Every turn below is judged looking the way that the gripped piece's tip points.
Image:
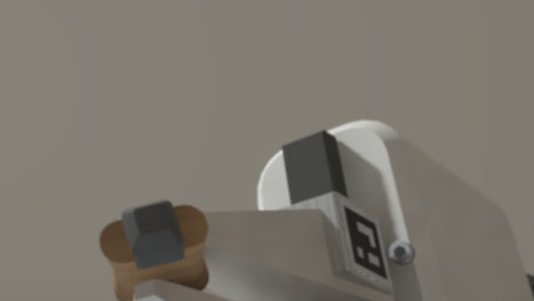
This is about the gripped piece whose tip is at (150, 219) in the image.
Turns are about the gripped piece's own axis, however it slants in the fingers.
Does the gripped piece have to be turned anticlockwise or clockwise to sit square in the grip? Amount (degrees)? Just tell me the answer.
13.4° anticlockwise
